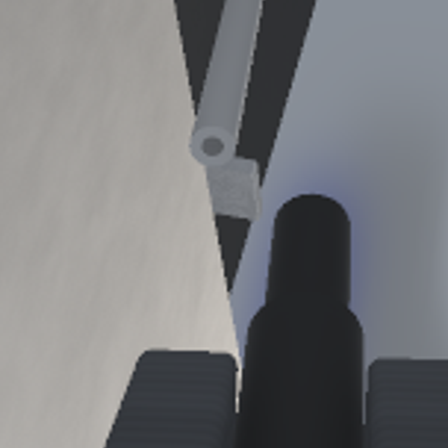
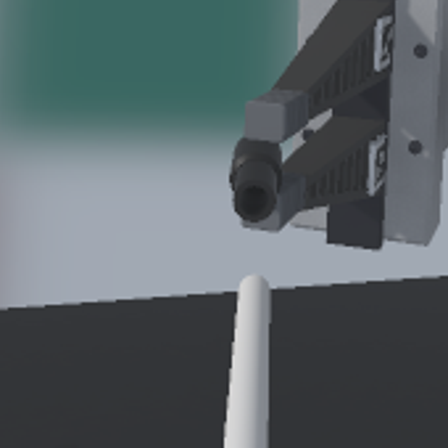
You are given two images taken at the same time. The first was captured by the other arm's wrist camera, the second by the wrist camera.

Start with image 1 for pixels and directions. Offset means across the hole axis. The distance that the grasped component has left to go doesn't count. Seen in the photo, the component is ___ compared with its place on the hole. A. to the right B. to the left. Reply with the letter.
B
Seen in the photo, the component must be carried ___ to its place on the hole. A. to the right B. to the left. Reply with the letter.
A
